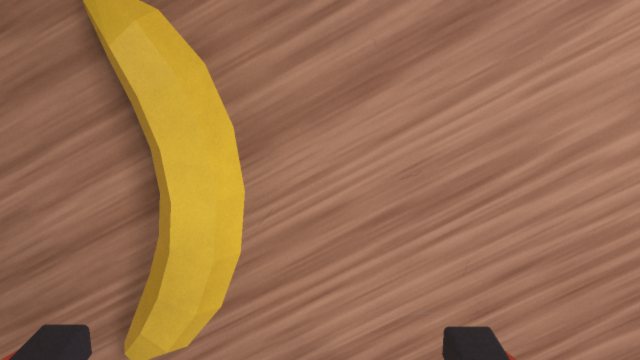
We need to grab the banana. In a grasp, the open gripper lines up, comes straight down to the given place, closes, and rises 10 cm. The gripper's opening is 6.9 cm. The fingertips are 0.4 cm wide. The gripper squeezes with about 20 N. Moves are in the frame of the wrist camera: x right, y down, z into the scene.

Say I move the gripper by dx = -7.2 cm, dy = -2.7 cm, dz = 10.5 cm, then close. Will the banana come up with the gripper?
No
